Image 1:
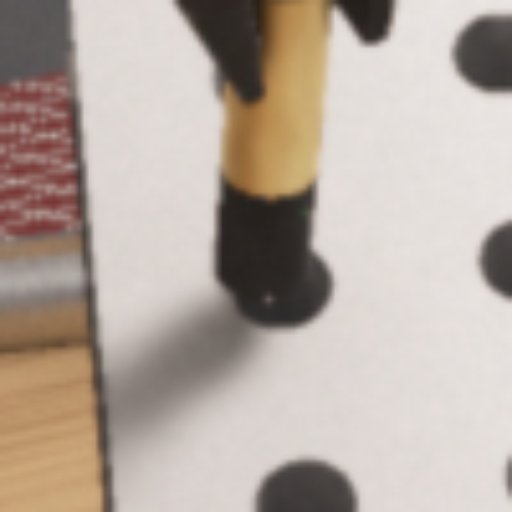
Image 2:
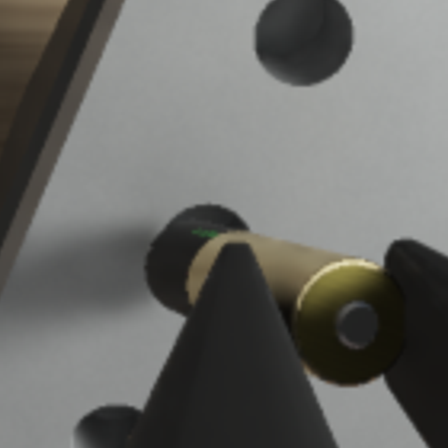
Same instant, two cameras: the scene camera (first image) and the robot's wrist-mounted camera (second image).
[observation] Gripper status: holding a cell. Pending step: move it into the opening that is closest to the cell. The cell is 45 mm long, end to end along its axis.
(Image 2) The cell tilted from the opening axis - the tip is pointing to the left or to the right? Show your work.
Tip at (189, 267)
30 mm back along its center line: (288, 301)
If it were straight, that would be at (215, 377)
The difference has a component of 90.3 px to the right
At about 11.15 px/mm, that's 90.3 / 11.15 = 8.1 mm
Its back end leans asin(8.1 / 30) = 16° that way, so its tip points to the left
So: left

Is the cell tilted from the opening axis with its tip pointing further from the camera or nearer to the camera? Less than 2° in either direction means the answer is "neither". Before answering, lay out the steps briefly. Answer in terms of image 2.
Tip at (189, 267)
30 mm back along its center line: (288, 301)
If it were straight, that would be at (215, 377)
The difference has a component of 50.0 px nearer to the camera
At about 10.33 px/mm, that's 50.0 / 10.33 = 4.8 mm
Its back end leans asin(4.8 / 30) = 9° that way, so its tip points further from the camera
So: further

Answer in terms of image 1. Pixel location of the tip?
(261, 270)

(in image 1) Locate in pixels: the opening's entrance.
(282, 285)

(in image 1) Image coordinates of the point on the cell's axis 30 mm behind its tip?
(277, 66)

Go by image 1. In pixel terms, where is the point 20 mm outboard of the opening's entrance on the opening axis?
(276, 198)

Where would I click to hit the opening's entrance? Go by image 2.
(206, 250)

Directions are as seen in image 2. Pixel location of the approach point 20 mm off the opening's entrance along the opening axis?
(223, 313)

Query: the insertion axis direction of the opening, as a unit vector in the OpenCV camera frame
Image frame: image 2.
[-0.01, -0.26, 0.97]

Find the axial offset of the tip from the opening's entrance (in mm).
5.8 mm

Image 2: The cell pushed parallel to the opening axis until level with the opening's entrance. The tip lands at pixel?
(185, 250)

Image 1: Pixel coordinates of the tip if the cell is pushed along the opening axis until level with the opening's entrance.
(263, 295)

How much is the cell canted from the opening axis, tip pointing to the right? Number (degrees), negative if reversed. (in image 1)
-6

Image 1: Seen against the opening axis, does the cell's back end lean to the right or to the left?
right
